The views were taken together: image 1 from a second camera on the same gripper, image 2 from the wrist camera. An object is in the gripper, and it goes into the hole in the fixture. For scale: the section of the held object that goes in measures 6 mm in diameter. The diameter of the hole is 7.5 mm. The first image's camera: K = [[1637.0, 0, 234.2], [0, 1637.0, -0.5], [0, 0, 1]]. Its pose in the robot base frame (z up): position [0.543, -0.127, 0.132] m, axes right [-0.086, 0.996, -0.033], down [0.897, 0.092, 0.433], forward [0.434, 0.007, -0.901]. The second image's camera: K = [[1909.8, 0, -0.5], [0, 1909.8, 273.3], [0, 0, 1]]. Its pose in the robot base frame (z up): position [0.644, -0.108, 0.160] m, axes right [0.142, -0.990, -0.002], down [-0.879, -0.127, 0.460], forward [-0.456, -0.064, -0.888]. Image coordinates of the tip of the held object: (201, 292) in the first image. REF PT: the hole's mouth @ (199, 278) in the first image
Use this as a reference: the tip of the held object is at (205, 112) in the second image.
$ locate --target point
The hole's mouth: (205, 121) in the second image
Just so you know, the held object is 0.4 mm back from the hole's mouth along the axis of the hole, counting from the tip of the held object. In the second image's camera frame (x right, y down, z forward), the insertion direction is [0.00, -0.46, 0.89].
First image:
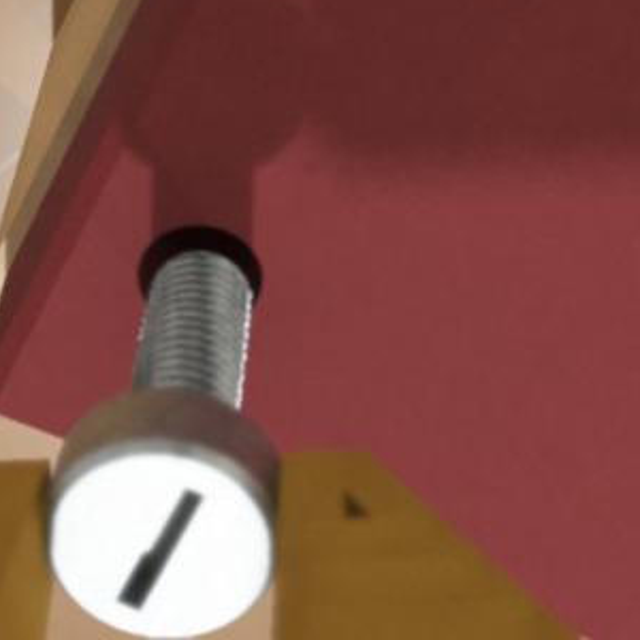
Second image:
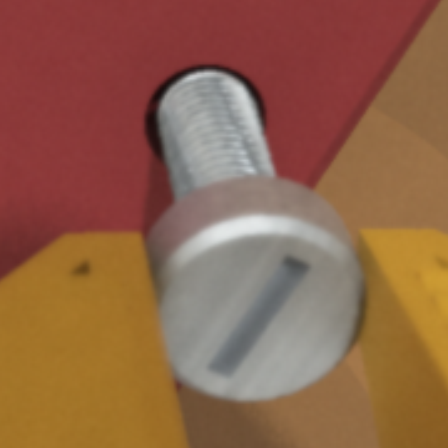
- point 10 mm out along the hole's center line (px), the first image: (190, 386)
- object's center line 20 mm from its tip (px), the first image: (166, 510)
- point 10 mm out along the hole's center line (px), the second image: (221, 190)
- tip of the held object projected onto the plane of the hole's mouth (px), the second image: (205, 110)
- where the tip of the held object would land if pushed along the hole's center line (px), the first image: (201, 288)
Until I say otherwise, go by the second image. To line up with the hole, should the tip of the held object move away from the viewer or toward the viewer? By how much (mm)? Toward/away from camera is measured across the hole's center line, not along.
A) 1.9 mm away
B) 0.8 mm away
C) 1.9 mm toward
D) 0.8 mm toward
B
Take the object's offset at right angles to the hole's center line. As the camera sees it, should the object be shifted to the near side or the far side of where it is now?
the far side
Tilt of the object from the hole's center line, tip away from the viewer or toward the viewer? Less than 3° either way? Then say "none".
toward
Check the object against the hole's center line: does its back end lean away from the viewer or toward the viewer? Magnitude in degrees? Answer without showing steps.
away, 5.0°
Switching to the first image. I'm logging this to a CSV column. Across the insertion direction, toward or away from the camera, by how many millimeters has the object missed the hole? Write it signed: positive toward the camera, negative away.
-0.8
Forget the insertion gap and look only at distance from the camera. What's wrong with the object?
Too far from the camera.
